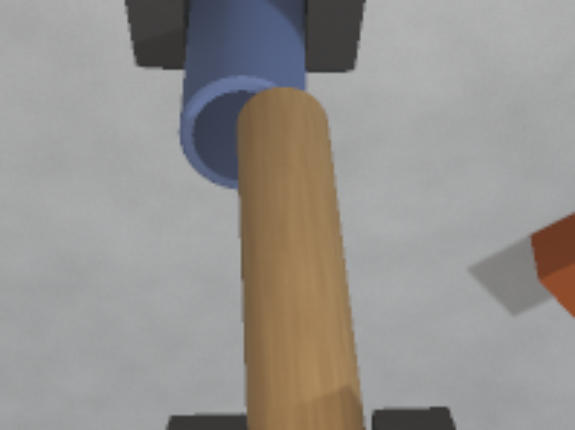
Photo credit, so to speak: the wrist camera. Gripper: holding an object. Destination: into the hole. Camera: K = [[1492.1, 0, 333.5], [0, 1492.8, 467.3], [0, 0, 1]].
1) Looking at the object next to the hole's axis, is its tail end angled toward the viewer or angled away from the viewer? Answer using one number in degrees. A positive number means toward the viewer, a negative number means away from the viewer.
-1

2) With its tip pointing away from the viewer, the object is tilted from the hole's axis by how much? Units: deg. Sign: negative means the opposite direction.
-1

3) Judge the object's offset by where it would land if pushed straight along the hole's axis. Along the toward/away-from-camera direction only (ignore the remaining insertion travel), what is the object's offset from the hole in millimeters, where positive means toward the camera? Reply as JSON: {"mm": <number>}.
{"mm": 1.3}

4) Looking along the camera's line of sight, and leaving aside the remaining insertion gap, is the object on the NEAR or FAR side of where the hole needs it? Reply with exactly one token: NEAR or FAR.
NEAR

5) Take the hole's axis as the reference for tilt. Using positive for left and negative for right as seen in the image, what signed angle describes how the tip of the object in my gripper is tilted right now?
2°
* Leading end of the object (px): (282, 128)
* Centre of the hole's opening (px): (243, 137)
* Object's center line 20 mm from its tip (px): (292, 251)
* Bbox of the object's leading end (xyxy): [236, 87, 328, 167]
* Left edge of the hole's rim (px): (192, 136)
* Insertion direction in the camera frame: [-0.03, -0.68, 0.74]
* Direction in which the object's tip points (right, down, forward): [-0.07, -0.69, 0.73]

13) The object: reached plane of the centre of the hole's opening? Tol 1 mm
Yes
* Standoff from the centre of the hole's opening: 0.5 mm
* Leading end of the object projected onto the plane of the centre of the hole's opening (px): (282, 125)
